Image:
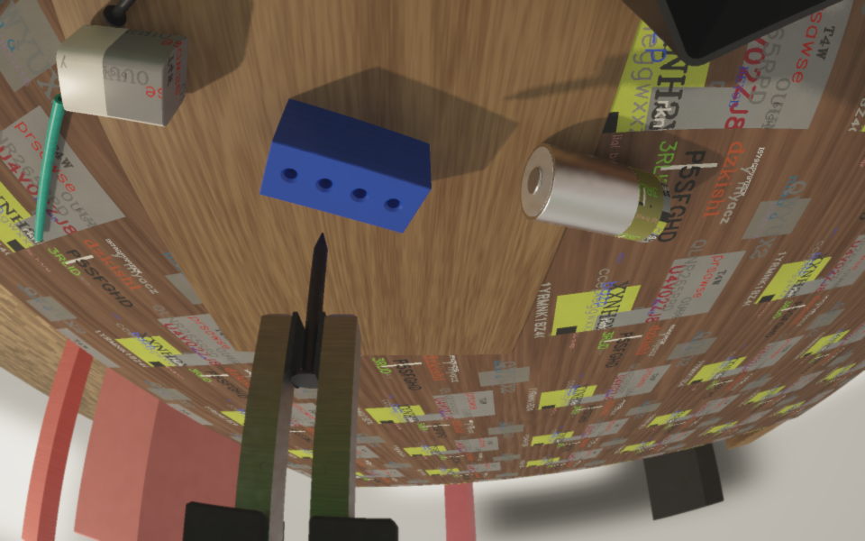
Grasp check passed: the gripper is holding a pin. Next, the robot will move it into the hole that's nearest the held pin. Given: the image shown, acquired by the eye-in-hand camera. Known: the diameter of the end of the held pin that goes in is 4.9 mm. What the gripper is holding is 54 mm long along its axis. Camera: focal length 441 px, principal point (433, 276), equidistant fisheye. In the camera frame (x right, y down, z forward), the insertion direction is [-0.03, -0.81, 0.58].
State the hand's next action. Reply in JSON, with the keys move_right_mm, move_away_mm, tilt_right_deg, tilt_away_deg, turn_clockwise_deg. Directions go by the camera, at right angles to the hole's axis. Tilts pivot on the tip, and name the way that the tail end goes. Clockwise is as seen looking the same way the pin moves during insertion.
{"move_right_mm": -2.1, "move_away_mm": -0.9, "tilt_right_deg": -2, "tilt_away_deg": 1, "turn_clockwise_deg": 0}
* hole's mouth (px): (325, 185)
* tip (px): (322, 233)
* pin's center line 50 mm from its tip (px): (310, 368)
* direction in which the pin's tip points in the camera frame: [-0.07, -0.80, 0.59]
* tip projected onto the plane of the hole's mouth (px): (330, 188)
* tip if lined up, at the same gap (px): (316, 230)
